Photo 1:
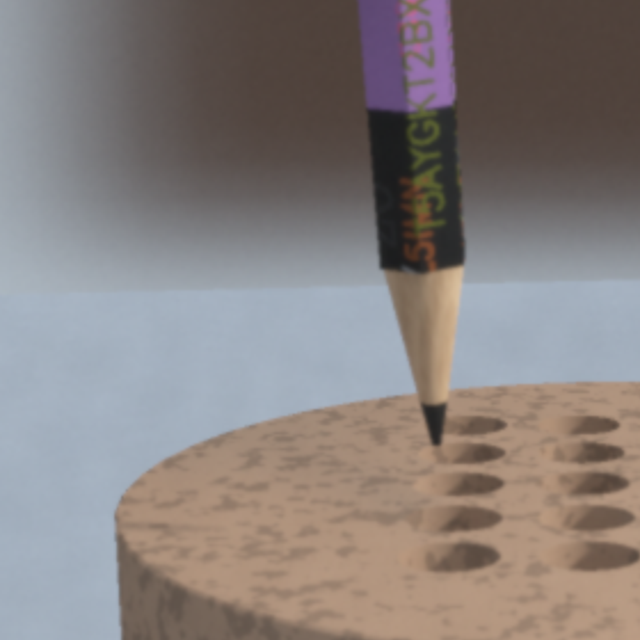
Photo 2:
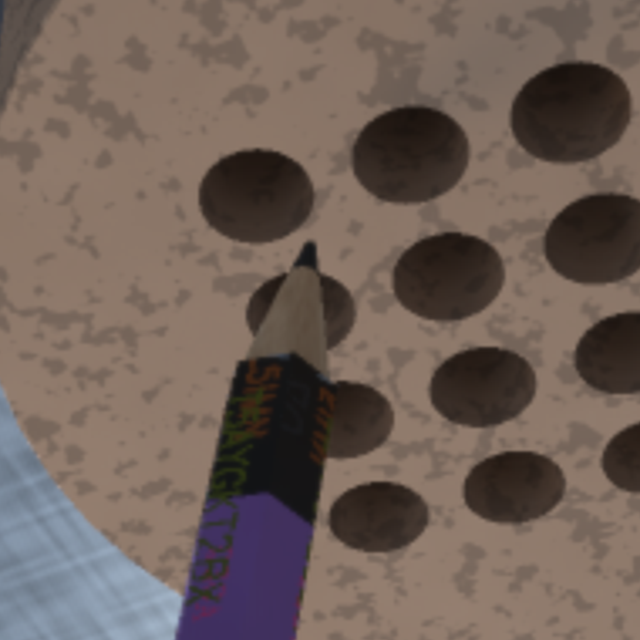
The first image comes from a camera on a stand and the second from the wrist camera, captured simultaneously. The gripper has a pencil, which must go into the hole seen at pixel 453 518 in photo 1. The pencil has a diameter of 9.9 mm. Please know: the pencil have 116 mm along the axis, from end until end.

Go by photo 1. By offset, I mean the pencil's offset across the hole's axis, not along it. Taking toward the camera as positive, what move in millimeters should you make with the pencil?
-9.3 mm

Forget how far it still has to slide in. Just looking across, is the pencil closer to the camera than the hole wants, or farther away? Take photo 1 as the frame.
closer

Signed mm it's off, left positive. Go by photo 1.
1.7 mm

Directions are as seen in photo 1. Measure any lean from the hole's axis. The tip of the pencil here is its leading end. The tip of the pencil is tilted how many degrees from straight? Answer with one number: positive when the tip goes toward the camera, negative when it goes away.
-7°

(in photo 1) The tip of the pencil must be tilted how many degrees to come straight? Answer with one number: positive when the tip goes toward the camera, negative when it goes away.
+7°

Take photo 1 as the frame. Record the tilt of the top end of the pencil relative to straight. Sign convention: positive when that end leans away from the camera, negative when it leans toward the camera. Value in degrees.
-7°

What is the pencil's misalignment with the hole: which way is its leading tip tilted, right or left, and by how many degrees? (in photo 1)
Right, 3 degrees

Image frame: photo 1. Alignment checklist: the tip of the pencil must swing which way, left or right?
left

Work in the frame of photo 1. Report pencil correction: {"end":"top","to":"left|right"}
{"end":"top","to":"right"}
